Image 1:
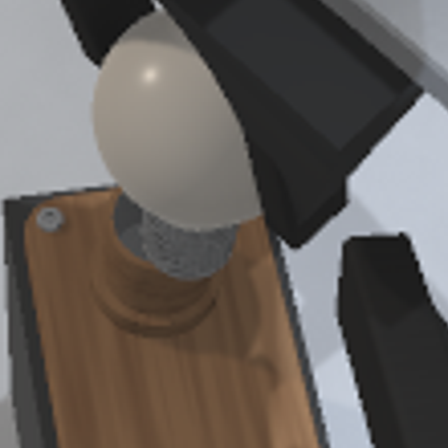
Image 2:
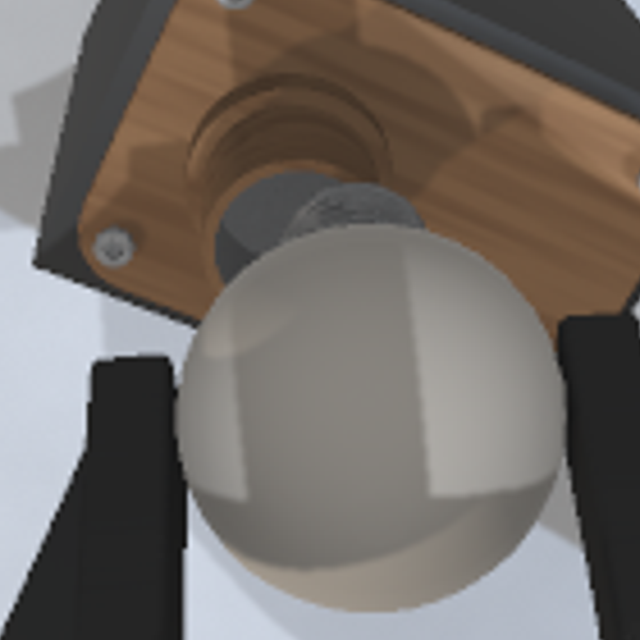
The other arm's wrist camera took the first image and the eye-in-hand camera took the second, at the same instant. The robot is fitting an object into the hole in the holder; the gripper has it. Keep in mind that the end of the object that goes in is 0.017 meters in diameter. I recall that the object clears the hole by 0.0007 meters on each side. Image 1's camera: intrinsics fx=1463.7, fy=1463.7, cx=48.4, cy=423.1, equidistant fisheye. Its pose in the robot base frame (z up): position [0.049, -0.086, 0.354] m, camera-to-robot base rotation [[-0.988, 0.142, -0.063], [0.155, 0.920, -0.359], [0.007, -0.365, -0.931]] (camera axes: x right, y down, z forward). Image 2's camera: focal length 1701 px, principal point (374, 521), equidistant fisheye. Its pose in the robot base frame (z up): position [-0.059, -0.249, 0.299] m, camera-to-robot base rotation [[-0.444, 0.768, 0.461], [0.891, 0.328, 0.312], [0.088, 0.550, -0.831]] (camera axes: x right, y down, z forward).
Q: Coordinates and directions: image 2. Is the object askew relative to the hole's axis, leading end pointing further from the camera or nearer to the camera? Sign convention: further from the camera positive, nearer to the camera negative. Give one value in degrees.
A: 1
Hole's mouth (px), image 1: (164, 218)
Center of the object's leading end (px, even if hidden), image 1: (187, 240)
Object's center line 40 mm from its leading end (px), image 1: (207, 105)
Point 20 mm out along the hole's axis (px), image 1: (173, 159)
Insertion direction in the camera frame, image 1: [-0.01, 0.36, 0.93]
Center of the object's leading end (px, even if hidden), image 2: (355, 250)
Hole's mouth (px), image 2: (297, 248)
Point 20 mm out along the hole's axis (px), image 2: (307, 330)
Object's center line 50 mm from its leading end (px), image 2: (377, 488)
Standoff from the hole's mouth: 1.5 mm
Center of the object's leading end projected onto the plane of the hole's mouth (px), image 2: (354, 245)
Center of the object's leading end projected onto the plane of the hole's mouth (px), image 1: (186, 244)

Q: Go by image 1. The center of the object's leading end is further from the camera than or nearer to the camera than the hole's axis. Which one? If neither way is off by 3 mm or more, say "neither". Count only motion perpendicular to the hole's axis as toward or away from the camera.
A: Nearer
